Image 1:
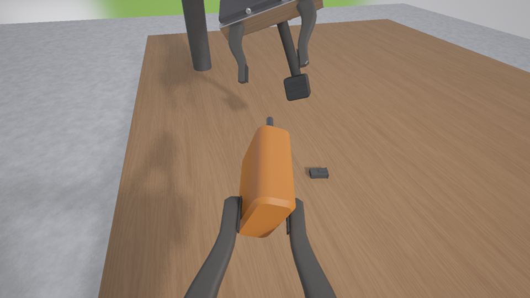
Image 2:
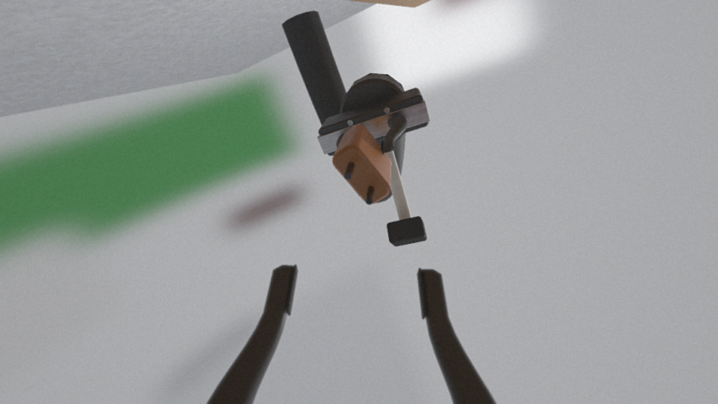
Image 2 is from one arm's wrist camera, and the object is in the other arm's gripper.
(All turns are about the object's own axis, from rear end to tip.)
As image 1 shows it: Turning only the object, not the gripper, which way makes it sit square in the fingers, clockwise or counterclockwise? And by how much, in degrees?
Counterclockwise, 19 deg

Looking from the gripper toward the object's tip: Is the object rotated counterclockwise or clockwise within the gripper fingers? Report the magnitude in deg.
Clockwise, 19 deg

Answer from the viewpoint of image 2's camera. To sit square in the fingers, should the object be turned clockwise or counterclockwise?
Clockwise

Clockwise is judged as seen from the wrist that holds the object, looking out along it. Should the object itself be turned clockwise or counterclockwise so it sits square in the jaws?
Counterclockwise
